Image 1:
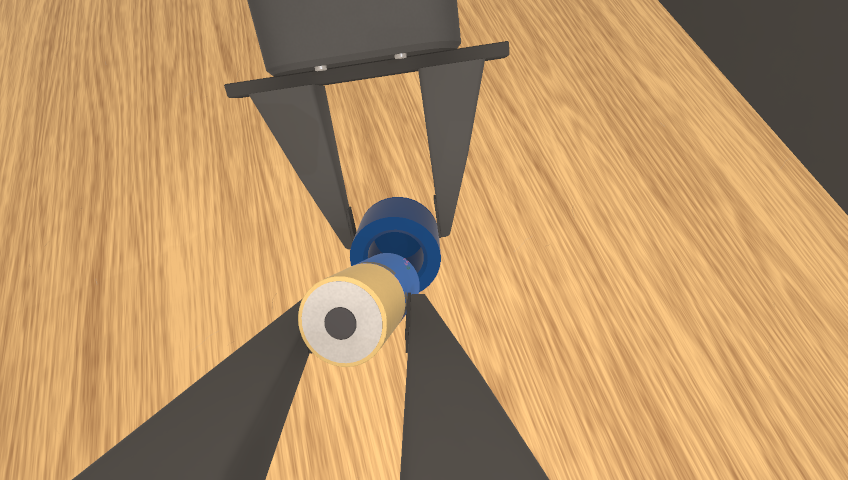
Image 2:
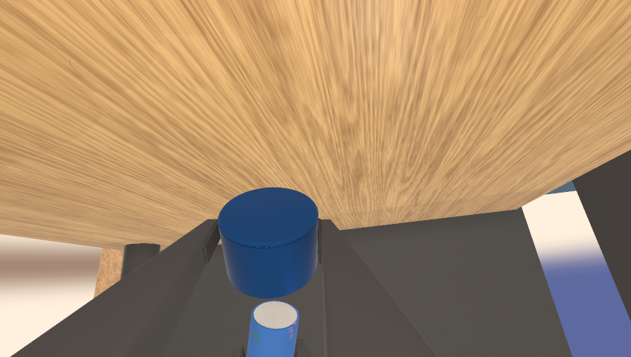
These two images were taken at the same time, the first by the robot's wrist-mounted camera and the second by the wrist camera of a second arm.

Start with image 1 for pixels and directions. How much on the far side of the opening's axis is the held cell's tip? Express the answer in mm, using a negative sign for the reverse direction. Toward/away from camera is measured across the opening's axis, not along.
-5
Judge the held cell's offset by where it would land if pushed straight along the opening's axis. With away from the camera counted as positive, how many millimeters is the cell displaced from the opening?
-5 mm
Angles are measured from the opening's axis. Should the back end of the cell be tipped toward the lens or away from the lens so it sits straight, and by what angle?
Away from the lens, 17°
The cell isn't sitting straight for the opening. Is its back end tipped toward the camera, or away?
Toward
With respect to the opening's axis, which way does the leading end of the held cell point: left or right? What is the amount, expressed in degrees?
right, 13°
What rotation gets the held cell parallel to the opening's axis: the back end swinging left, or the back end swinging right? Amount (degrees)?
right, 13°
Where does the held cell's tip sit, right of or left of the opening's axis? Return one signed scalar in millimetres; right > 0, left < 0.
-2
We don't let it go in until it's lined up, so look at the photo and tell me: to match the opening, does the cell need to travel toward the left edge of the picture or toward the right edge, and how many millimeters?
Toward the right edge, 2 mm
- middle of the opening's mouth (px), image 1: (395, 259)
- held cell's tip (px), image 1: (388, 284)
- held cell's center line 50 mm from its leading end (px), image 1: (341, 322)
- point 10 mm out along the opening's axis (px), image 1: (394, 269)
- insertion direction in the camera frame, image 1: [-0.02, -0.43, 0.90]
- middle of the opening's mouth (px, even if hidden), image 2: (273, 261)
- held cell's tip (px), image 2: (275, 313)
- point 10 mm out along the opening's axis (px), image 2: (274, 275)
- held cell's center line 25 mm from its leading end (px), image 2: (270, 354)
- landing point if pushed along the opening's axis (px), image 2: (272, 269)
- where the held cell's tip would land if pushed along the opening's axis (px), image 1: (393, 249)
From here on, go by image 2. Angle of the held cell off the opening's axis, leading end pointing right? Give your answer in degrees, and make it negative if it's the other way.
10
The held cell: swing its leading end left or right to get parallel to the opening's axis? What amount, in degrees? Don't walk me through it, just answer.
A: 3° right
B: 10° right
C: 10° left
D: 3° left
C
